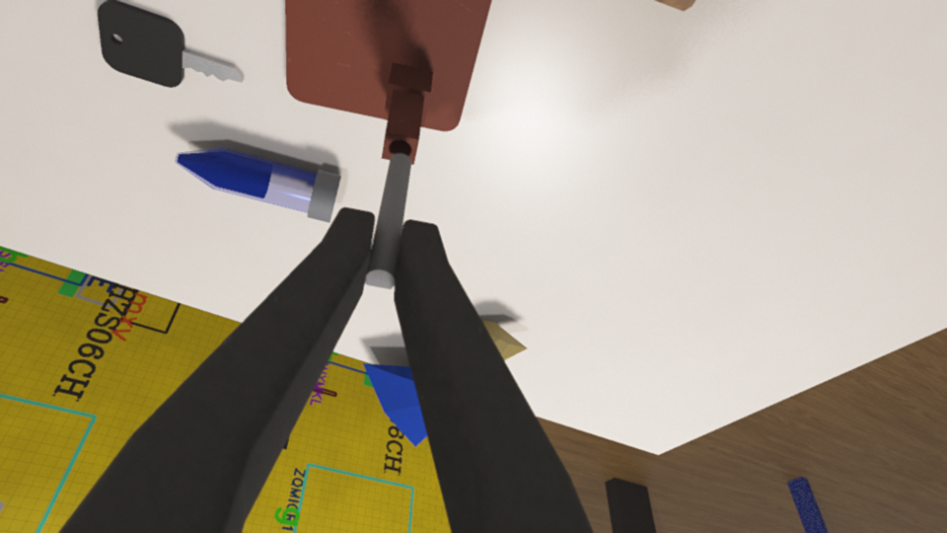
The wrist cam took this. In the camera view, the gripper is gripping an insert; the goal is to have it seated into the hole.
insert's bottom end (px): (400, 163)
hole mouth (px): (400, 149)
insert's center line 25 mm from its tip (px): (393, 205)
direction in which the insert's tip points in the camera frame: [-0.02, -0.64, 0.77]
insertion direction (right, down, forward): [0.00, -0.75, 0.66]
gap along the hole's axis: 7 mm
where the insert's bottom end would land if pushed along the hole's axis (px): (402, 149)
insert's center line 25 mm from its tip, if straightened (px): (392, 216)
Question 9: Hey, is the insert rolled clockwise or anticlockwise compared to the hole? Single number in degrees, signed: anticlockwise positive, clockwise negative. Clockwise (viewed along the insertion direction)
-1.3
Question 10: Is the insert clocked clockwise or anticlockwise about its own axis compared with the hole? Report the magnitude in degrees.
1.3° clockwise
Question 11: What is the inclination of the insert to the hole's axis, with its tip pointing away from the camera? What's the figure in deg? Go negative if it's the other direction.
+9.2
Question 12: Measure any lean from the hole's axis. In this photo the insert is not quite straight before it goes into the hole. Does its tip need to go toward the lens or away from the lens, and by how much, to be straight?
Toward the lens, 9.2°
